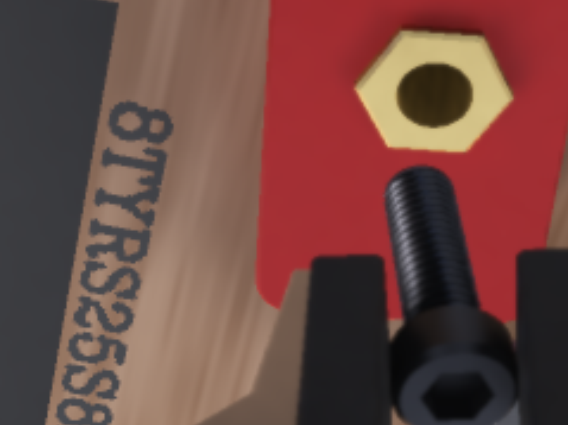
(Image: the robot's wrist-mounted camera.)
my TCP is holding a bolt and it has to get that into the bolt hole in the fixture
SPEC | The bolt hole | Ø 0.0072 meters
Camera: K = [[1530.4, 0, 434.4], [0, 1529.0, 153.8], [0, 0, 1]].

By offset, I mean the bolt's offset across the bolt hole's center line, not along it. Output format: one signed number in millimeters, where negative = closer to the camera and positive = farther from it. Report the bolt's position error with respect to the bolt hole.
-1.4
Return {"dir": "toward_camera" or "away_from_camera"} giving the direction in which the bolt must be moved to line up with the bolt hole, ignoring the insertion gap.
{"dir": "away_from_camera"}
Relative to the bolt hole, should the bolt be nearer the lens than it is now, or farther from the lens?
Farther
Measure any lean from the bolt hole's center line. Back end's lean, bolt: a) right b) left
a
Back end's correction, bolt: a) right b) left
b
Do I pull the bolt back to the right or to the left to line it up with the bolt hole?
right
